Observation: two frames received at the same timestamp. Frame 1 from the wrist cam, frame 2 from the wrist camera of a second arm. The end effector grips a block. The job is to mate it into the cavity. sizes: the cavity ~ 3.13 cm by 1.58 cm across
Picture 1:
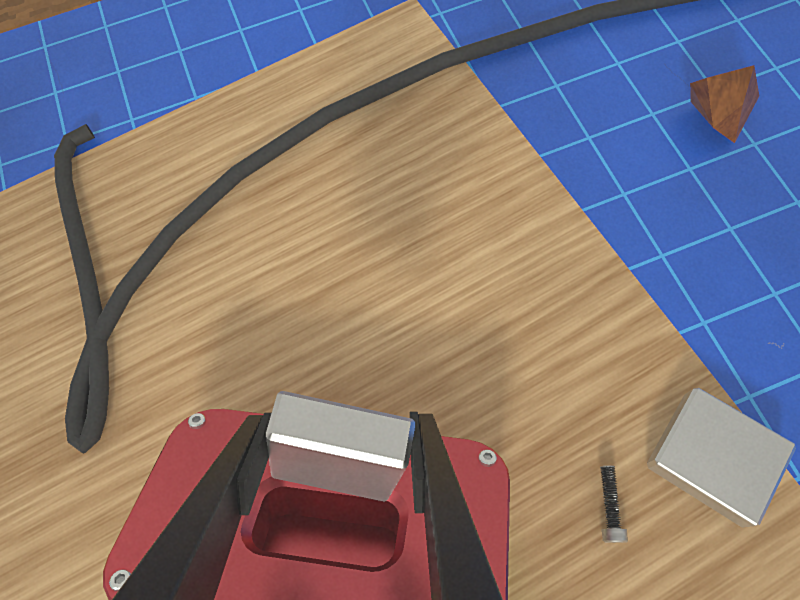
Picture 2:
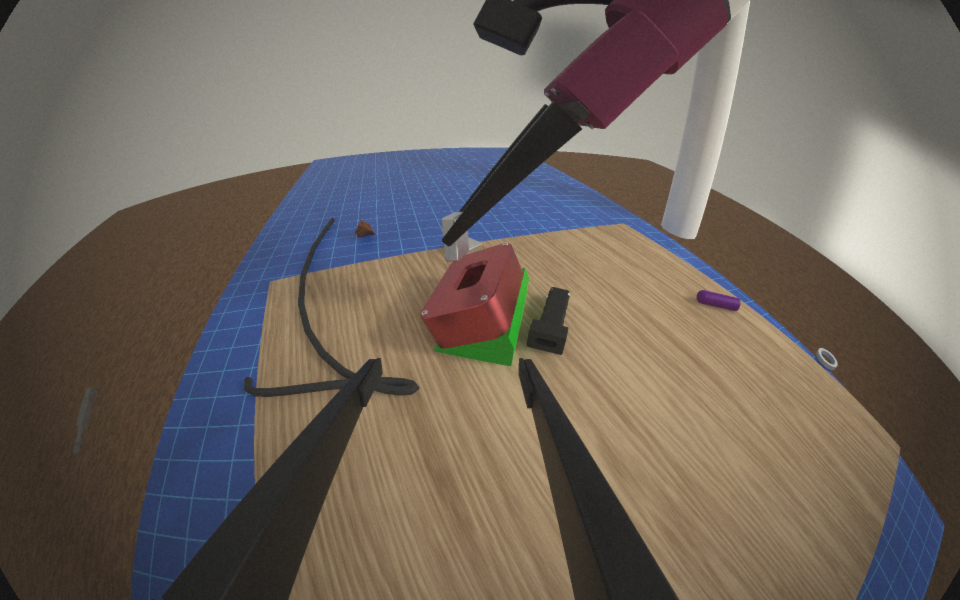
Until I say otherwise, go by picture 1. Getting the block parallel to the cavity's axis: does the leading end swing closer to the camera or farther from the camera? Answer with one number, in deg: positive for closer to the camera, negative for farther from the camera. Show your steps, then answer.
Leading end at (333, 469)
20 mm back along its center line: (339, 441)
If it were straight, that would be at (327, 407)
The difference has a component of 30.5 px closer to the camera
At about 4.39 px/mm, that's 30.5 / 4.39 = 6.9 mm
Its rear end leans asin(6.9 / 20) = 20° that way, so its leading end points farther from the camera
=> 20
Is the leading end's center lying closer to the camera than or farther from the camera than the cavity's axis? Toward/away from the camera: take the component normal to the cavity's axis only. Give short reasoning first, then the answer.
Picture 1: leading end at (333, 469), cavity at (325, 519)
Picture 2: leading end at (457, 256), cavity at (470, 274)
Let g be the gap along the axis, d the offset away from picture 1's camera, and s the offset to the right in picture 1
s ≈ 2.8 mm
In picture 1 it looks 9.5 mm out along the axis: 0.5 g + 0.86 d - 0.02 s = 9.5
In picture 2 it looks 14.4 mm out along the axis: 0.93 g + 0.05 d + 0.37 s = 14.4
Solving: g = 14.2 mm, d = 2.8 mm
=> Farther
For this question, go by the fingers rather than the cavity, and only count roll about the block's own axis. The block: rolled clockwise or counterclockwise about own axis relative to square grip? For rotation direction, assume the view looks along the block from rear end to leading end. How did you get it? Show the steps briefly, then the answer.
Across its leading end, its midline runs from (280, 458) to (386, 480)
Square in the fingers, that would run from (278, 468) to (387, 470)
So it's rolled about 11° clockwise
=> Clockwise
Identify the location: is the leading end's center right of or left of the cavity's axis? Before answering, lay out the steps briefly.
Leading end at (333, 469), cavity at (325, 519)
Gap along the axis ≈ 14.3 mm
Pushed straight in, it lands at (337, 506)
Its miss has a component of 13.1 px right
Scale that way ≈ 4.61 px/mm
Offset = 13.1 / 4.61 = 2.8 mm
=> Right
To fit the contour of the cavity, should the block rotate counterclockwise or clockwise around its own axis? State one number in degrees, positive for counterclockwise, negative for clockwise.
0
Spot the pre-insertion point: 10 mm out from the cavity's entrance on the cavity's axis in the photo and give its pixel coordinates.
(322, 494)
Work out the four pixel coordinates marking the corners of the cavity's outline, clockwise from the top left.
(266, 479), (402, 497), (391, 565), (244, 543)
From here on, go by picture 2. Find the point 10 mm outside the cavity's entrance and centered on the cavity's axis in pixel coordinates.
(464, 261)
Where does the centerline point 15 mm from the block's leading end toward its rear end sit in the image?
(455, 234)
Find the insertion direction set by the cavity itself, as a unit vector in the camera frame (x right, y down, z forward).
[0.40, 0.80, 0.44]
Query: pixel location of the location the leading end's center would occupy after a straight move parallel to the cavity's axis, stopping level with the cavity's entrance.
(466, 274)
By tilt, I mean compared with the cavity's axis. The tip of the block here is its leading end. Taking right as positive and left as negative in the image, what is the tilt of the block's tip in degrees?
-21°
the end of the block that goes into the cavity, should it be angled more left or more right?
right
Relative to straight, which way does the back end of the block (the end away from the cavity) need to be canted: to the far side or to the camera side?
Camera side
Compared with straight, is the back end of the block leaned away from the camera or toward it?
Away from the camera
